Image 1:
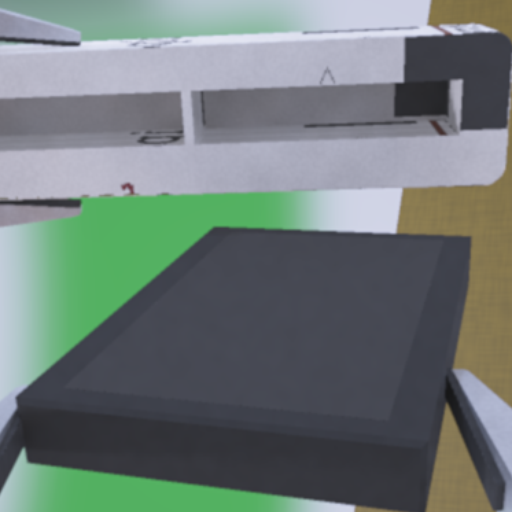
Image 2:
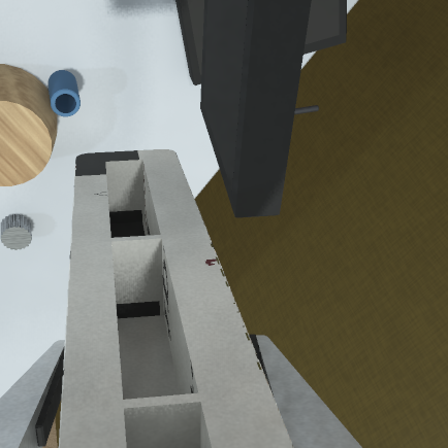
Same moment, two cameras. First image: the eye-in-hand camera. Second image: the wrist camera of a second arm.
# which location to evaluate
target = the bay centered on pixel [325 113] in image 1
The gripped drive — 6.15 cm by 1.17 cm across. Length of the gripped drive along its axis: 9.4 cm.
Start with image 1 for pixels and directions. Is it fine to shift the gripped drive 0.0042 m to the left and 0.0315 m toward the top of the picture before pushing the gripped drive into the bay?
No. Tilt the gripped drive's rear end 12.9° to the right, pivoting on its leading end. Then make that move, and slide it straight in.
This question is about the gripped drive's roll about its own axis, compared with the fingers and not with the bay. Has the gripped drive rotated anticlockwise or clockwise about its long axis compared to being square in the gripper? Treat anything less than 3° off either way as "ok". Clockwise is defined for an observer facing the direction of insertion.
ok
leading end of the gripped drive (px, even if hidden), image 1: x=338, y=253
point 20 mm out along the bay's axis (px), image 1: x=326, y=128
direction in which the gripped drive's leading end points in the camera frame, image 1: [0.29, -0.40, 0.87]
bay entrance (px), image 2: x=129, y=193
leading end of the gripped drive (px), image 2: x=235, y=157
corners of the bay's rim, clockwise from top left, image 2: x=105, y=161, x=142, y=159, x=160, y=234, x=111, y=237
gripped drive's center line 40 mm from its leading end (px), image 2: x=247, y=16
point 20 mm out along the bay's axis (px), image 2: x=125, y=124
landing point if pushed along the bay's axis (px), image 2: x=234, y=183
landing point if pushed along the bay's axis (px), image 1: x=337, y=243
